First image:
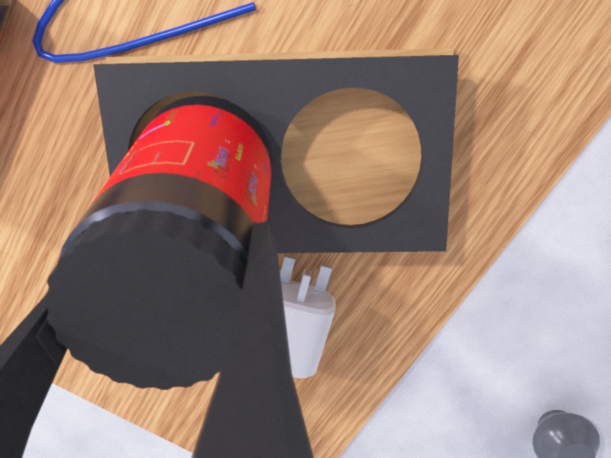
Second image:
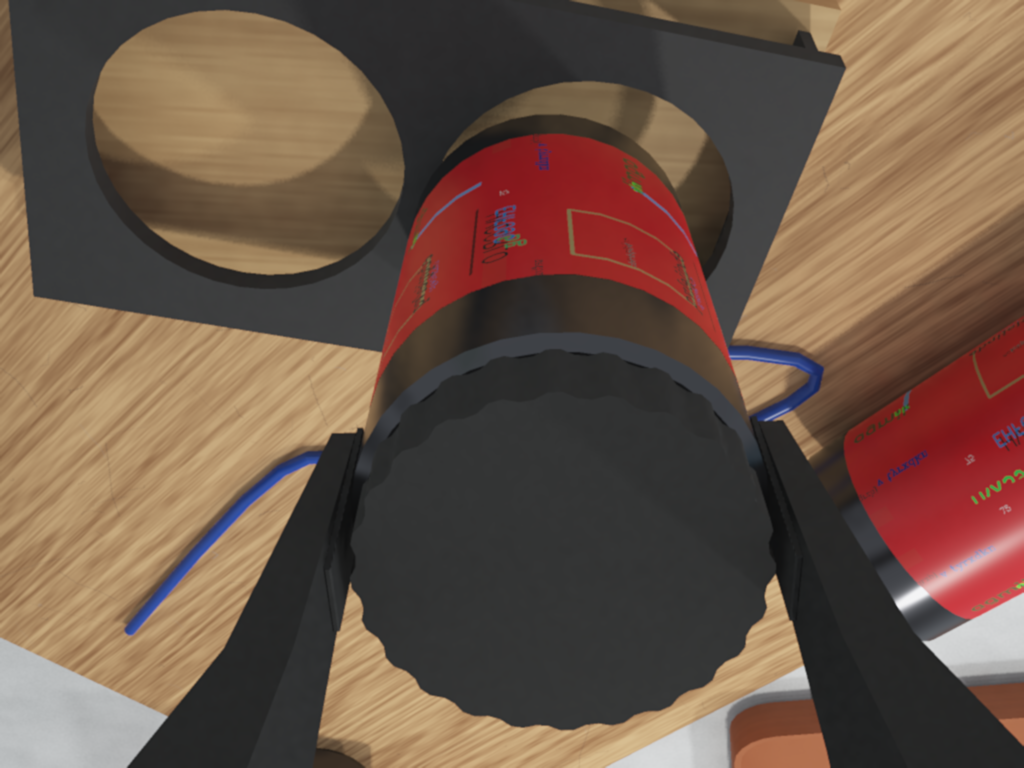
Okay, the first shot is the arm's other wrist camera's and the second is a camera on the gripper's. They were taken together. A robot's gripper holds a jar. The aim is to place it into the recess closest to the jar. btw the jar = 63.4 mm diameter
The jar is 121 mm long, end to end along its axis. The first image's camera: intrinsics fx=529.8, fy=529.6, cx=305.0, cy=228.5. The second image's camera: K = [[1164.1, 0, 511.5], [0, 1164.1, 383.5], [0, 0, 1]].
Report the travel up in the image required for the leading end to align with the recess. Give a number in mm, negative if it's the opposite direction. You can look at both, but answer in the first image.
-4.3
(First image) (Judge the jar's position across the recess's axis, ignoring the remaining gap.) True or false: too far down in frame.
False
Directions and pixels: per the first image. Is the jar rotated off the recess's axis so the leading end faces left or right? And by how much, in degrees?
Left, 3°
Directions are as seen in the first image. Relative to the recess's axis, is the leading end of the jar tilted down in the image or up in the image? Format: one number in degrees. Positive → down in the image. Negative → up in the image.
-11
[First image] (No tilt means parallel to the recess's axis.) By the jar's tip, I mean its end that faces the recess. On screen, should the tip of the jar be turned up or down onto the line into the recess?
down
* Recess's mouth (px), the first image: (197, 163)
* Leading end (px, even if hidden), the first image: (208, 158)
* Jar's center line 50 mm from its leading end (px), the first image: (190, 205)
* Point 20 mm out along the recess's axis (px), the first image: (188, 172)
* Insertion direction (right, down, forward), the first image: [0.03, -0.32, 0.95]
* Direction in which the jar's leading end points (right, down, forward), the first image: [-0.02, -0.51, 0.86]
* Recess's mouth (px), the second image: (580, 221)
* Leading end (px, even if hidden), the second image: (548, 245)
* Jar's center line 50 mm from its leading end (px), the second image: (552, 345)
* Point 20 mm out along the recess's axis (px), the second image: (583, 271)
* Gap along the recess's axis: 6.2 mm
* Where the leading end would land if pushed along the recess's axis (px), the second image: (547, 230)
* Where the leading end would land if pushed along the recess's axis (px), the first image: (210, 155)
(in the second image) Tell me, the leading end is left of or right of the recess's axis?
Left
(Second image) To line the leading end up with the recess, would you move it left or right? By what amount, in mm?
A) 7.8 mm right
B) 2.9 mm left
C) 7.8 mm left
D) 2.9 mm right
A
